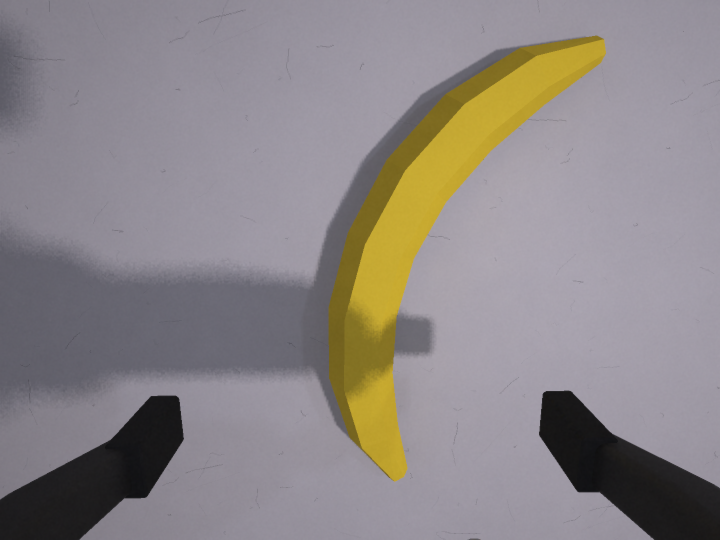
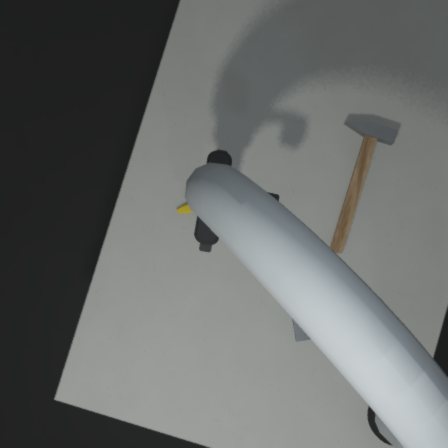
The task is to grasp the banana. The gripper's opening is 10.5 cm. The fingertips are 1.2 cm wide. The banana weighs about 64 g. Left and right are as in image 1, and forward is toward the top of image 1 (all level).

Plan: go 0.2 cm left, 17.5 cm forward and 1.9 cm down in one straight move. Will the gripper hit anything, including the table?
No.
